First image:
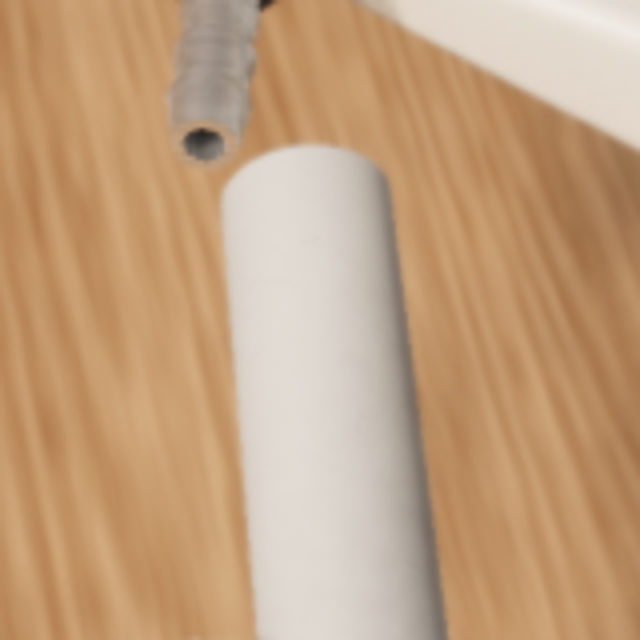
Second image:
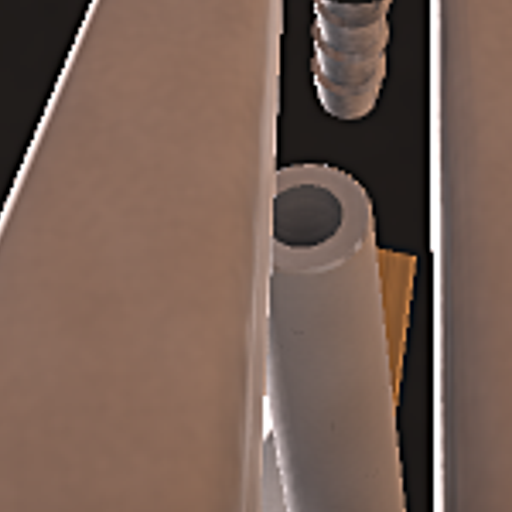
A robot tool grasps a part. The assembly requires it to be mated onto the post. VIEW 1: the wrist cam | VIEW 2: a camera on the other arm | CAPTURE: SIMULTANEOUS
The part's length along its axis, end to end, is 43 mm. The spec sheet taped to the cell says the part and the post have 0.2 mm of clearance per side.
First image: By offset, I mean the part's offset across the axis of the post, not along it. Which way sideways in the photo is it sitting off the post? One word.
right

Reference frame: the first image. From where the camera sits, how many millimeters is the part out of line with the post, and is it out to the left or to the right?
7 mm, to the right

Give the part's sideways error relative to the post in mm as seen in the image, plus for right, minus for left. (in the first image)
+7 mm

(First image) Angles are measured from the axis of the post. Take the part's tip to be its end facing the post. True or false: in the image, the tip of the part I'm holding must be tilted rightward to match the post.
True

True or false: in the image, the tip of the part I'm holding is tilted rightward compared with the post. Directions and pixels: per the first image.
False

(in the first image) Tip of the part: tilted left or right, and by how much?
Left by 9°

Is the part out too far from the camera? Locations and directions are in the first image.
No

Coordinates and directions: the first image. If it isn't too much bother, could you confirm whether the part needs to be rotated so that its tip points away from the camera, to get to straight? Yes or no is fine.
Yes

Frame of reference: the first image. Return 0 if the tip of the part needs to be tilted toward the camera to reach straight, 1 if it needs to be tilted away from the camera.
1
